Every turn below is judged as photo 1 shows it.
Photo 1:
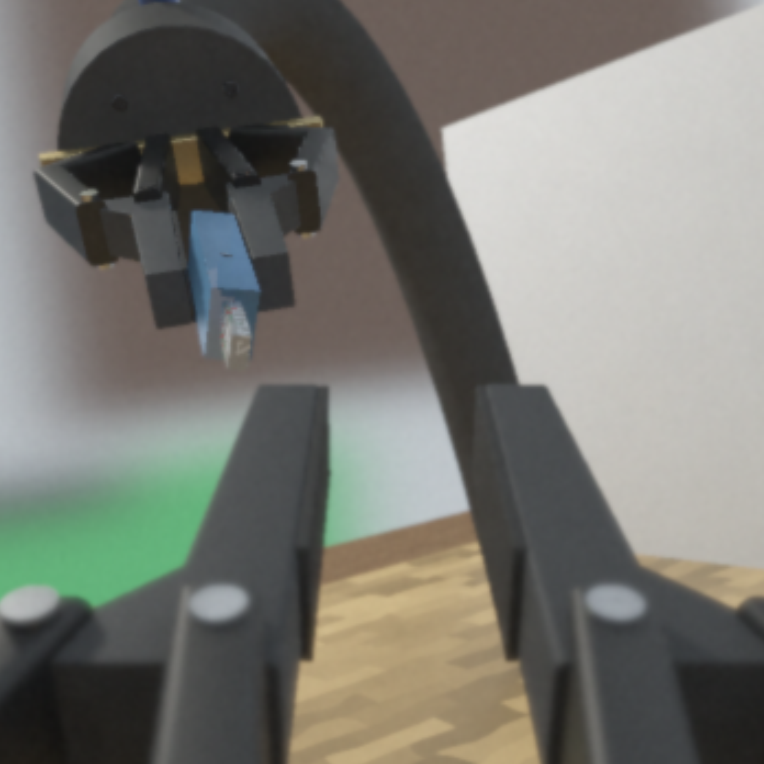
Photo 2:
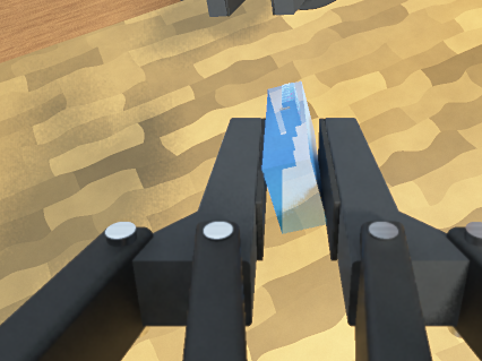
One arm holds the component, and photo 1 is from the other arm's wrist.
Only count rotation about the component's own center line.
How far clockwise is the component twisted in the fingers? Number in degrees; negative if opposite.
15
